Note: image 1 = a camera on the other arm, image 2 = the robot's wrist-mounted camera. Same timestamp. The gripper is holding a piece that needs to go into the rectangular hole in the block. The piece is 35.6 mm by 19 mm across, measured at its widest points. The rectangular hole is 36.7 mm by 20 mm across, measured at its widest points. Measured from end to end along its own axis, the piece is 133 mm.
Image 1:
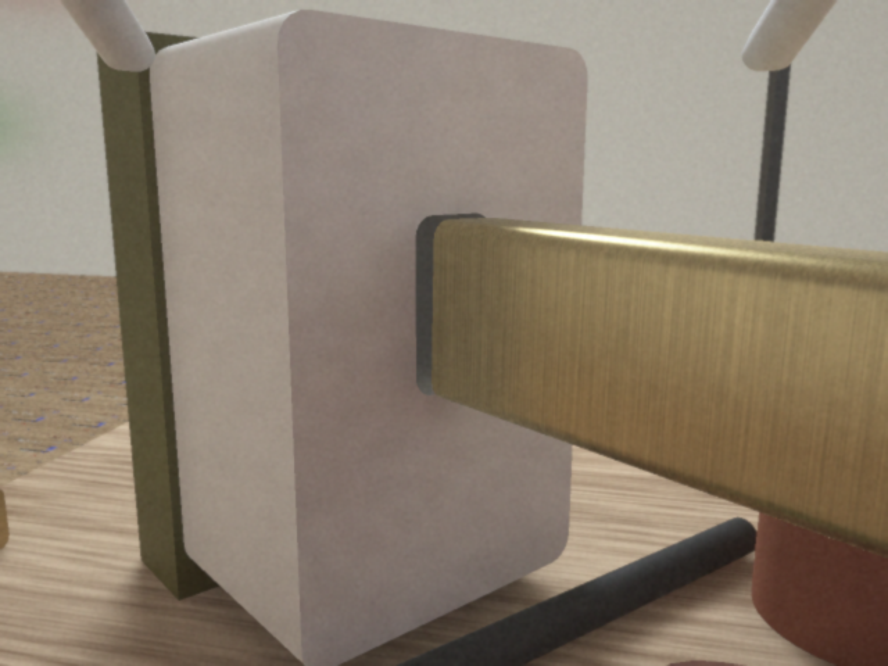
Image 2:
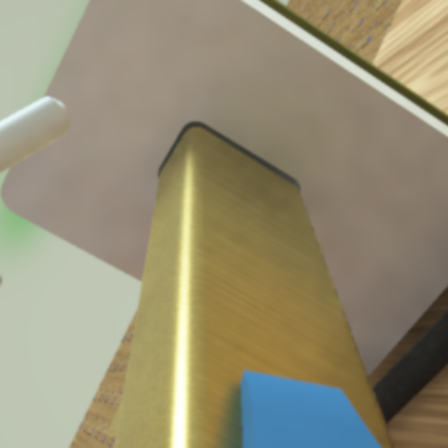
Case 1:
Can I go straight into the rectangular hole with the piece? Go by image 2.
Yes. It's lined up and straight, so slide it straight in.

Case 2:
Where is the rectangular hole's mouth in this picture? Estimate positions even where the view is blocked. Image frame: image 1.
x=454, y=304

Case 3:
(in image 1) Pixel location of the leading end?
x=469, y=307

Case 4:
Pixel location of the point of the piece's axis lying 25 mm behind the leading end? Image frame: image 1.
x=563, y=328

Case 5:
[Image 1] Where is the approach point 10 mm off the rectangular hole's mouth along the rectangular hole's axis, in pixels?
x=487, y=311

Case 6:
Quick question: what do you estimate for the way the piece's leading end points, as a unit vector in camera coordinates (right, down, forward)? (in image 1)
[-0.65, -0.17, 0.74]

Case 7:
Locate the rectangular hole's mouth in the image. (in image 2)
x=229, y=182

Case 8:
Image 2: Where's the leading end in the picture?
x=230, y=188

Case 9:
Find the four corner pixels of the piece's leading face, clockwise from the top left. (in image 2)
x=191, y=121, x=306, y=192, x=265, y=249, x=154, y=183

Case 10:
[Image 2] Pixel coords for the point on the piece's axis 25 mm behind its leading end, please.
x=234, y=222

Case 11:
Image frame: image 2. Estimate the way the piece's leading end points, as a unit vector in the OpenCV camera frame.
[0.03, -0.50, 0.87]

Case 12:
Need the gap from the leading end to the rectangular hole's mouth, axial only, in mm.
5

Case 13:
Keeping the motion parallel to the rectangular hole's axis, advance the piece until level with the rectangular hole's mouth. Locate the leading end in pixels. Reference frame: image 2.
x=229, y=182

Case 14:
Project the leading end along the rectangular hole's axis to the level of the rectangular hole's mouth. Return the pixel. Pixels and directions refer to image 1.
x=454, y=304
